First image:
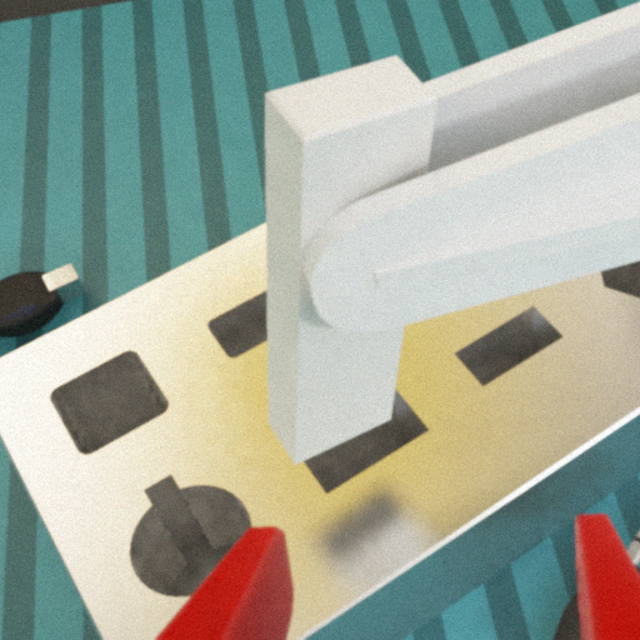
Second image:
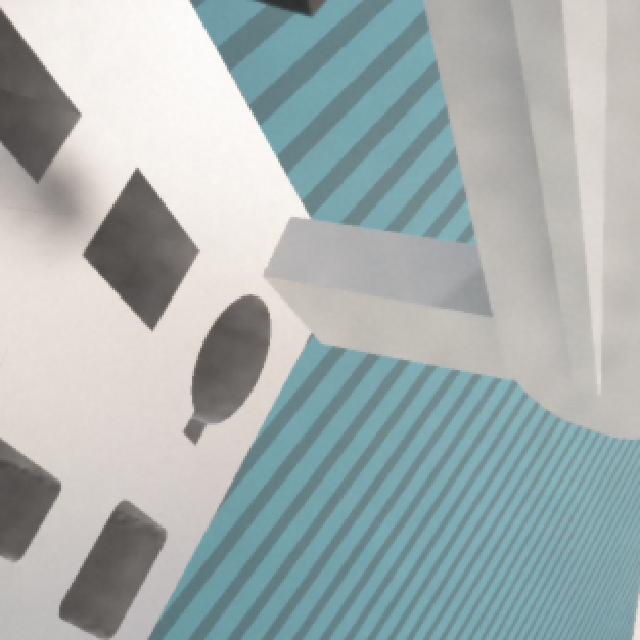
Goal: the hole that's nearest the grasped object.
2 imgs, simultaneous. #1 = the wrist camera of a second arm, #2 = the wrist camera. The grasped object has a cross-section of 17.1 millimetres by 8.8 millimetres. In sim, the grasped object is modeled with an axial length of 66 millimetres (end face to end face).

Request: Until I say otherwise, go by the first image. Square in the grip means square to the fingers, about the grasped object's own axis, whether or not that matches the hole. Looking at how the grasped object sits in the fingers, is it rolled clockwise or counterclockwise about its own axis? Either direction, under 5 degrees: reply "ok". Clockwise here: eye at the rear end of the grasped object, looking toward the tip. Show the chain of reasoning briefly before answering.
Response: Across its tip, its midline runs from [284, 443] to [373, 402]
Square in the fingers, that would run from [280, 435] to [378, 410]
So it's rolled about 12° counterclockwise
Final answer: Counterclockwise
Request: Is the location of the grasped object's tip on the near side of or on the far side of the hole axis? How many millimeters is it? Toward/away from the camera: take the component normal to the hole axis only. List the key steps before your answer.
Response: The first image: tip at [330, 422], hole at [359, 436]
The second image: tip at [303, 281], hole at [145, 252]
Let g be the gap along the axis, d the offset away from the first image's camera, and s the offset to the right in the first image
s ≈ -4.2 mm
In the first image it looks 3.3 mm out along the axis: 0.53 g + 0.84 d + 0.02 s = 3.3
In the second image it looks 19.2 mm out along the axis: 0.85 g - 0.32 d - 0.42 s = 19.2
Solving: g = 17.8 mm, d = -7.2 mm
Final answer: Near side, 7.2 mm
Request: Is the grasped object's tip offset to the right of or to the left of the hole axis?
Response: Left
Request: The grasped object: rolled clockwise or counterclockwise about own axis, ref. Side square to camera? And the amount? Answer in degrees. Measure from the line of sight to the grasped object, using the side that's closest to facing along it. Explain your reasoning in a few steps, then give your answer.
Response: Across its tip, its midline runs from [284, 443] to [373, 402]
Square to the camera, that would run from [278, 420] to [380, 425]
So it's rolled about 33° counterclockwise
Final answer: Counterclockwise, 33 degrees
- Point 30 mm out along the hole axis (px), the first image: [334, 335]
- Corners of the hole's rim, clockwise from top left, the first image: [289, 442], [390, 382], [429, 430], [326, 494]
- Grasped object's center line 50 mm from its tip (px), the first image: [345, 196]
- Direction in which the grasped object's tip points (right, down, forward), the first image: [-0.15, 0.64, 0.75]
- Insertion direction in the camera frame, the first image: [0.03, 0.62, 0.78]
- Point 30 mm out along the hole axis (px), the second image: [355, 326]
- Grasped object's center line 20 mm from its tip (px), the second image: [440, 305]
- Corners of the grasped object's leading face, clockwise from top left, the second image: [288, 220], [340, 287], [317, 337], [262, 274]
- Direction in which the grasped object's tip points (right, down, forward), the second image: [-0.92, -0.17, 0.35]
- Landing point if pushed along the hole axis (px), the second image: [185, 240]
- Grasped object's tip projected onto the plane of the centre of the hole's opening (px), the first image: [345, 477]
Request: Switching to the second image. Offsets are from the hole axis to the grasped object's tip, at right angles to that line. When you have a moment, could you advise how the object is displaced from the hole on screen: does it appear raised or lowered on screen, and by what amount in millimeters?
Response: Raised, 3.2 mm
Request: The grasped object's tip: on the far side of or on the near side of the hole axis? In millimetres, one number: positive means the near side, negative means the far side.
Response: -7.8
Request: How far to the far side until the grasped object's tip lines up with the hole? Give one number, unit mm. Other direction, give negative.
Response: -7.8
